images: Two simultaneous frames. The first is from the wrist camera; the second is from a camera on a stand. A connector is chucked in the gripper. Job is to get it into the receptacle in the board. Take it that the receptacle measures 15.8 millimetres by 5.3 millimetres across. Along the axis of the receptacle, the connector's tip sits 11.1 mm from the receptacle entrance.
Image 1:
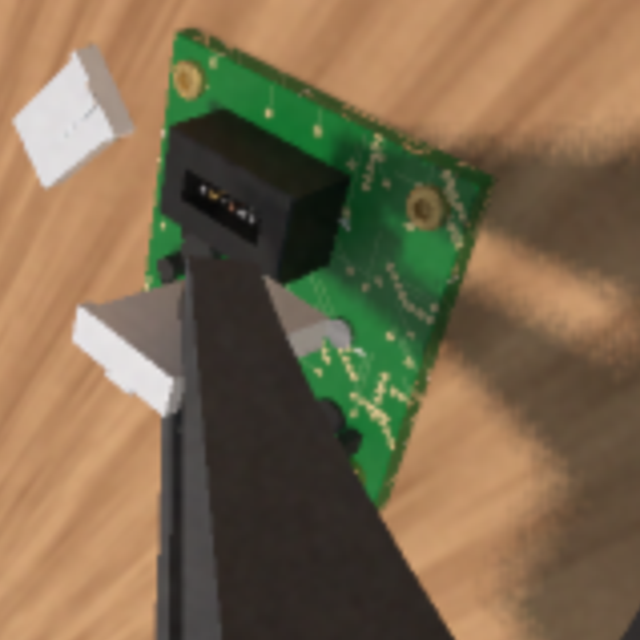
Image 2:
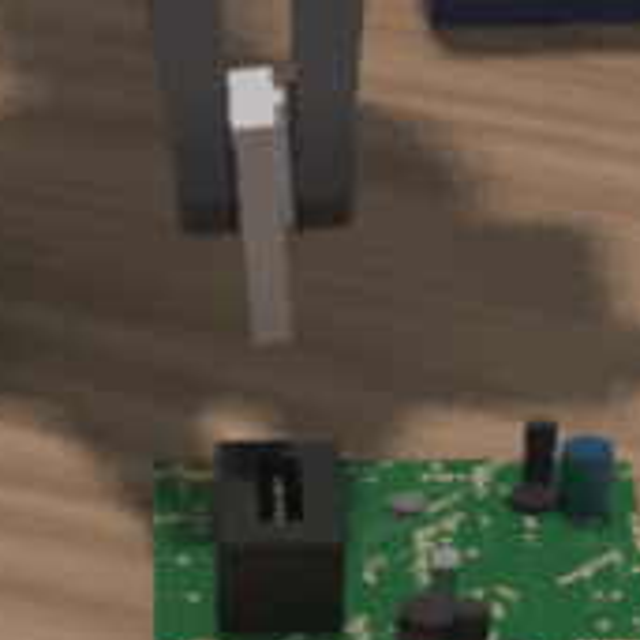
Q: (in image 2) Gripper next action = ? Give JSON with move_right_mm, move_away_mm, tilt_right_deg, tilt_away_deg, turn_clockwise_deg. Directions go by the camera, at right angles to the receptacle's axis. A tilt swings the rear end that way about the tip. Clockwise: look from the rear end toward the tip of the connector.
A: {"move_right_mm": 1.5, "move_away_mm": -22.7, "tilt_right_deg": 6, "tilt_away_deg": 1, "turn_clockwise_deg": 0}
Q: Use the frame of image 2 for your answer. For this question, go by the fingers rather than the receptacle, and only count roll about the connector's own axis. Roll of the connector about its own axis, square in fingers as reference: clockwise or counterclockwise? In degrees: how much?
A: 0°
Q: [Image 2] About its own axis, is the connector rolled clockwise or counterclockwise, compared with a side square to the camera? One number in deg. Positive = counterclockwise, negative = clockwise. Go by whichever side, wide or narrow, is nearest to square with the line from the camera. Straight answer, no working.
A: -1
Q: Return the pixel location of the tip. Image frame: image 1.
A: (283, 303)
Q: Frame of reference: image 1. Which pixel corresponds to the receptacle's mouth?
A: (219, 206)
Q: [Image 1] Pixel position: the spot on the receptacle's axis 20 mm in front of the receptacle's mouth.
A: (115, 247)
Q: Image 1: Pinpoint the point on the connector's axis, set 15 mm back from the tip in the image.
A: (199, 332)
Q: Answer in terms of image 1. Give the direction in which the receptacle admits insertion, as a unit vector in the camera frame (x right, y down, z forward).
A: [0.77, -0.35, 0.53]
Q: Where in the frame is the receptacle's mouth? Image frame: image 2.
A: (279, 489)
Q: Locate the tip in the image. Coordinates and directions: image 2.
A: (271, 316)
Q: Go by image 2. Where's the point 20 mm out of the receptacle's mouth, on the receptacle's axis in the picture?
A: (283, 330)
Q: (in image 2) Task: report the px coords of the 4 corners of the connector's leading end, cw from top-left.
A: (251, 290), (288, 287), (292, 343), (254, 346)
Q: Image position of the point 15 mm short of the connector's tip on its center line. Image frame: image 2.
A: (260, 199)
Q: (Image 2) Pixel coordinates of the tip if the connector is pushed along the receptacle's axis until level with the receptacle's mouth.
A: (269, 401)
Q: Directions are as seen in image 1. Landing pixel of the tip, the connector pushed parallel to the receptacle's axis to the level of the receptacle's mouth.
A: (340, 276)
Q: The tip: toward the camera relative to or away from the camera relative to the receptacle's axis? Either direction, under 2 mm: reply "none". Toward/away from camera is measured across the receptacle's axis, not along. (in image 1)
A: Toward
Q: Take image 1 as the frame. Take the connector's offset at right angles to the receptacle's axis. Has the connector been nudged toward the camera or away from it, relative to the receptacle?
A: Toward it
